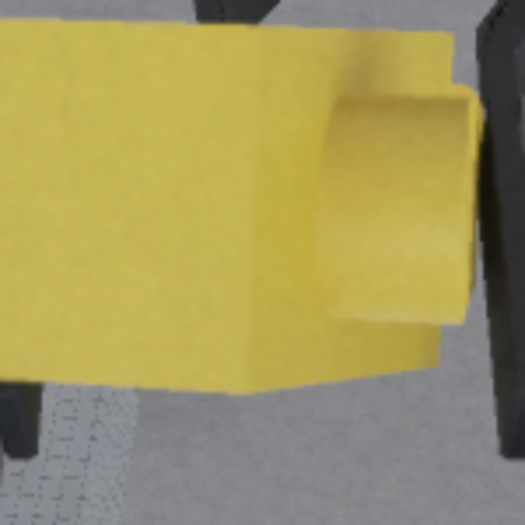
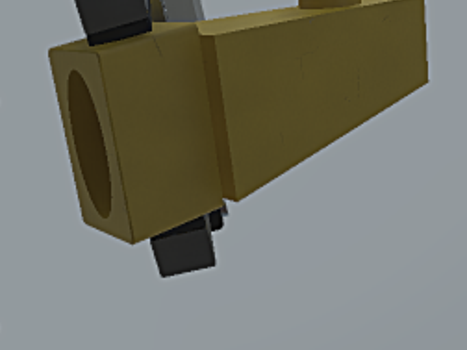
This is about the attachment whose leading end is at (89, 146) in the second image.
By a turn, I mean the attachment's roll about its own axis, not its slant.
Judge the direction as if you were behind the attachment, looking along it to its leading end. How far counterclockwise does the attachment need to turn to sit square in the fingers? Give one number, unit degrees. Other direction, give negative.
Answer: 2
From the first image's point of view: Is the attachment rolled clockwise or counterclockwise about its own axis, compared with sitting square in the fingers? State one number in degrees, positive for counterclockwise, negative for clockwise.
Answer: -2
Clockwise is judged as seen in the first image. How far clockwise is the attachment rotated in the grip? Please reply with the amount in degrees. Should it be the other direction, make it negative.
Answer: 2
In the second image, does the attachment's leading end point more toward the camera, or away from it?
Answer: toward
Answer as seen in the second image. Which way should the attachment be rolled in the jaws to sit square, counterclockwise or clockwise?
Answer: clockwise
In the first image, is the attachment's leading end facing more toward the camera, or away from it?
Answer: away
